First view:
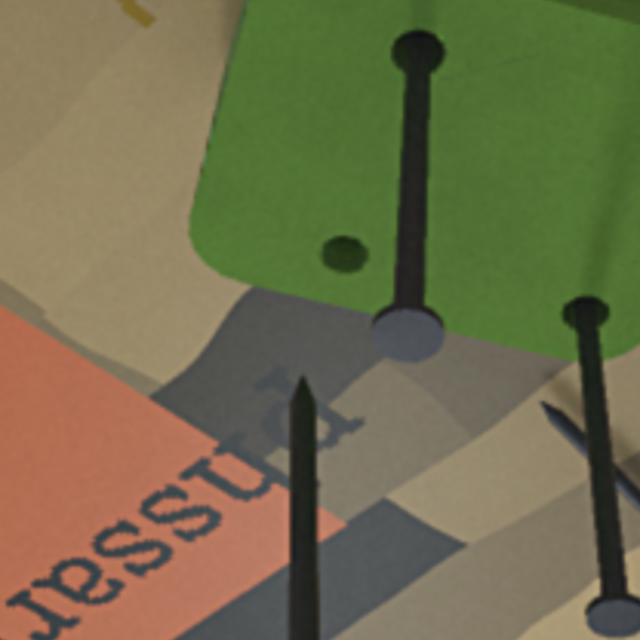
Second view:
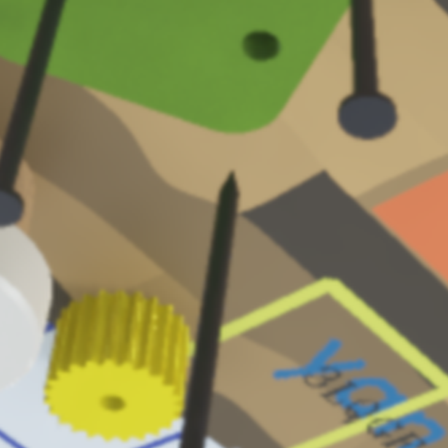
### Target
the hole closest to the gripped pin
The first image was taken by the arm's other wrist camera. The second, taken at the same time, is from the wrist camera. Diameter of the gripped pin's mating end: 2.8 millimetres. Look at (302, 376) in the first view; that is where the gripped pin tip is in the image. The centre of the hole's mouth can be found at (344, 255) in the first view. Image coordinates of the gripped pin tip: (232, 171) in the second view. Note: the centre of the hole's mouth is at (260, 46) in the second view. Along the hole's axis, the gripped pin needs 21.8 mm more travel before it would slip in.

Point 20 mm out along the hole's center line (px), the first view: (332, 380)
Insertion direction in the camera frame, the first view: [0.04, -0.57, 0.82]
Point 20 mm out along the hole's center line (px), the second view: (255, 148)
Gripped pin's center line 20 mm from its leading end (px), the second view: (215, 287)
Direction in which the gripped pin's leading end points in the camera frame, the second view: [0.08, -0.49, 0.87]
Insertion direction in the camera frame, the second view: [0.04, -0.57, 0.82]
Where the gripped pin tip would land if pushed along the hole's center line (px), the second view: (240, 59)
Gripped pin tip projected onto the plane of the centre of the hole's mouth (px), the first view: (319, 238)

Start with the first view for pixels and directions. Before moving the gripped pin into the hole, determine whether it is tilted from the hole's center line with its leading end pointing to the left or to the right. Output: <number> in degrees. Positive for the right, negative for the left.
-5

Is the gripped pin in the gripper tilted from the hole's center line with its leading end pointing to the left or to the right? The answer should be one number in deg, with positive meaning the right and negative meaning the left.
-5

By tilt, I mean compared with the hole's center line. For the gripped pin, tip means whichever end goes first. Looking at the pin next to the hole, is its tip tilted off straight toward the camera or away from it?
Its tip is tilted off away from the camera.

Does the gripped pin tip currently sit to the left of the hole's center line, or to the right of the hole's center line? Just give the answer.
Left
